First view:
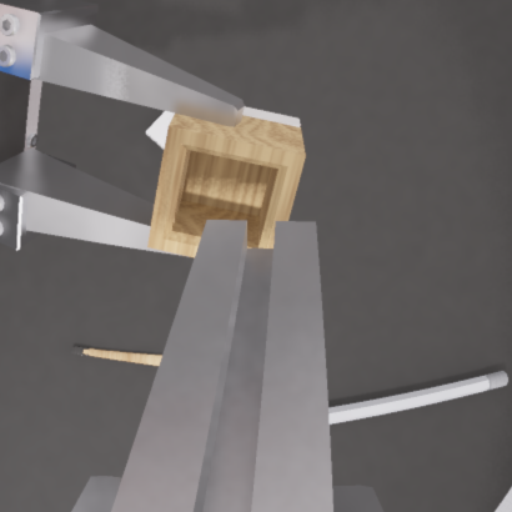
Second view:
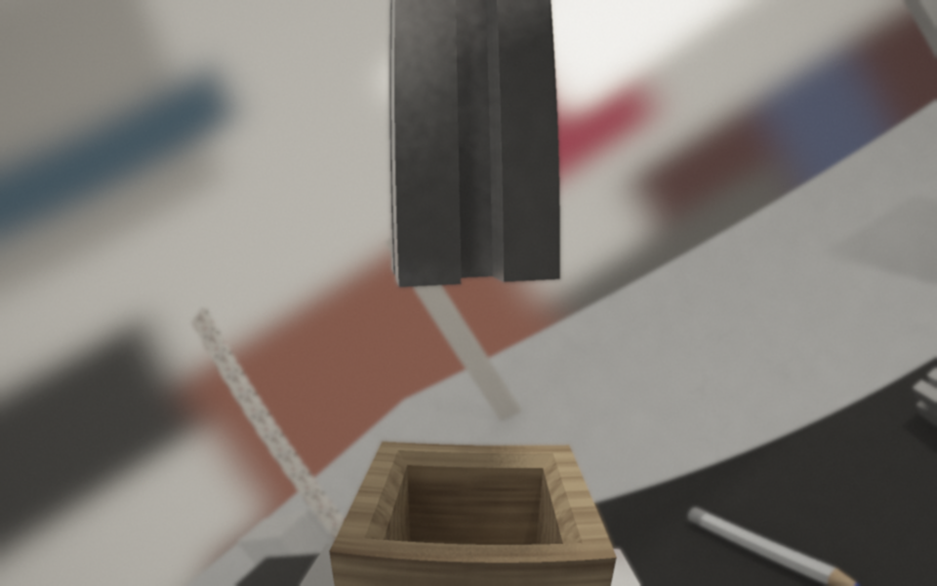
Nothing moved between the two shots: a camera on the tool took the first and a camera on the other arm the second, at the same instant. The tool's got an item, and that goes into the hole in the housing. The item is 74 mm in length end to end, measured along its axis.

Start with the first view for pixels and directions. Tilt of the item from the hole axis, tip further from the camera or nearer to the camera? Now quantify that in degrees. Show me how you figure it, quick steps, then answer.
If it were straight, the item would be seen about 31° from end-on
It's seen about 28° from end-on
Its back end leans 31 - 28 = 3° nearer to the camera, so its tip points further from the camera
Answer: Further, 3 degrees
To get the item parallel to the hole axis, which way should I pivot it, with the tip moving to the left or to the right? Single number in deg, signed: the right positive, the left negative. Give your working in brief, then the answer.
Tip at [261, 268]
50 mm back along its center line: [238, 461]
If it were straight, that would be at [256, 473]
The difference has a component of 18.9 px to the left
At about 8.27 px/mm, that's 18.9 / 8.27 = 2.3 mm
Its back end leans asin(2.3 / 50) = 3° that way, so its tip points to the right
Answer: -3
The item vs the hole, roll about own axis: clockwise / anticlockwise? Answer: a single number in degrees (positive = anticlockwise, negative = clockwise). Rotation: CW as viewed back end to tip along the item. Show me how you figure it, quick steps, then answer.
Across its tip, its midline runs from [208, 267] to [314, 269]
Matched to the hole, that would run from [209, 257] to [312, 279]
So it's rolled about 13° anticlockwise
Answer: 13
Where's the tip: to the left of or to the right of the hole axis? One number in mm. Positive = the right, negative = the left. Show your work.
Tip at [261, 268], hole at [223, 203]
Gap along the axis ≈ 28.7 mm
Pushed straight in, it lands at [262, 205]
Its miss has a component of 39.1 px to the right
Scale that way ≈ 4.32 px/mm
Offset = 39.1 / 4.32 = 9.1 mm
Answer: 9.1
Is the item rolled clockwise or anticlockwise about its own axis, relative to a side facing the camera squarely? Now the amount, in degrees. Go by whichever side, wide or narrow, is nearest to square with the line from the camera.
Anticlockwise, 5 degrees
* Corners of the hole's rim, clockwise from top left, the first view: [186, 152], [278, 171], [258, 252], [170, 234]
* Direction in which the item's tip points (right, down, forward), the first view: [0.09, -0.29, 0.95]
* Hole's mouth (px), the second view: [474, 491]
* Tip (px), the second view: [466, 273]
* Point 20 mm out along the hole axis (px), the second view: [477, 349]
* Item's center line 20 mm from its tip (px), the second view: [463, 130]
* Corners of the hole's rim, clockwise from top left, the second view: [406, 455], [543, 457], [565, 535], [381, 531]
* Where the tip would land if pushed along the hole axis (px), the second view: [463, 462]
